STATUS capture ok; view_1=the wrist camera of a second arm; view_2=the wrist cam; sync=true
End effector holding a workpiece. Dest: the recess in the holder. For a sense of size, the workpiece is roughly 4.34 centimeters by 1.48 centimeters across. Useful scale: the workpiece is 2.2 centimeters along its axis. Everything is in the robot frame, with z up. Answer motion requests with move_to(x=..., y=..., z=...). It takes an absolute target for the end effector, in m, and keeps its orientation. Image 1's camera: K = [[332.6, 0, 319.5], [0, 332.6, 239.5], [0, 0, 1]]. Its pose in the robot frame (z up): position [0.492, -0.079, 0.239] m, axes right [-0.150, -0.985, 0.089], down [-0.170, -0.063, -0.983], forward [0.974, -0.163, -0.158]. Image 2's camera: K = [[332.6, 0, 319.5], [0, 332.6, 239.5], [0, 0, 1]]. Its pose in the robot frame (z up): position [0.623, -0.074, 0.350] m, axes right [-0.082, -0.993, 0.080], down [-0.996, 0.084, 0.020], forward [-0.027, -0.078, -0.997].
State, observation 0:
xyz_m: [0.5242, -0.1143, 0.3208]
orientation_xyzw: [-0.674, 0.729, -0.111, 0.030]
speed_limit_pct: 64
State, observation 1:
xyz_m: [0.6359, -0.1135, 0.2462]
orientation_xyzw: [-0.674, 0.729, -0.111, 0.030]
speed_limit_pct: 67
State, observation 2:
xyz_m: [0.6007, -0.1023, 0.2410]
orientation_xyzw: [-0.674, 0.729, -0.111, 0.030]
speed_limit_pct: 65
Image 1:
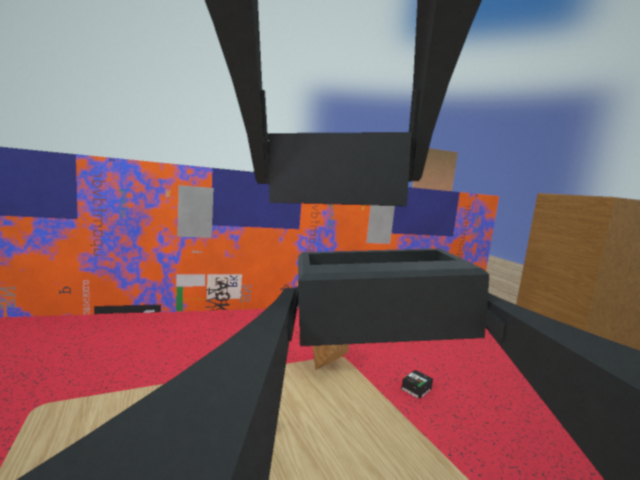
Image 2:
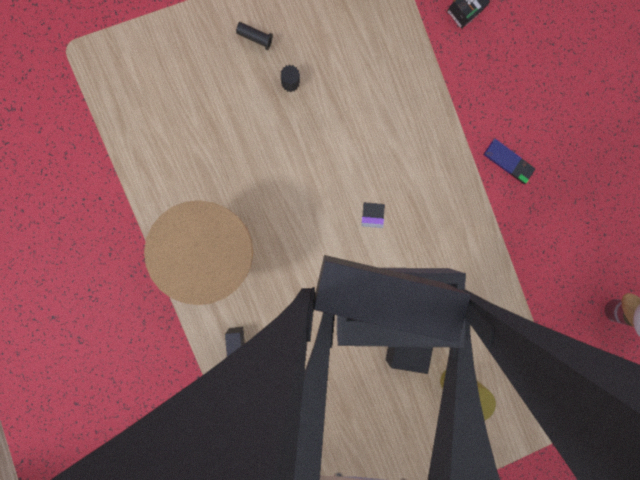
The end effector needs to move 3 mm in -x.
move_to(x=0.5977, y=-0.1023, z=0.2410)
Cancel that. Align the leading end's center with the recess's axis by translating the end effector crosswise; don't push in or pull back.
move_to(x=0.5911, y=-0.1133, z=0.2422)
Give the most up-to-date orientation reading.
[-0.674, 0.729, -0.111, 0.030]
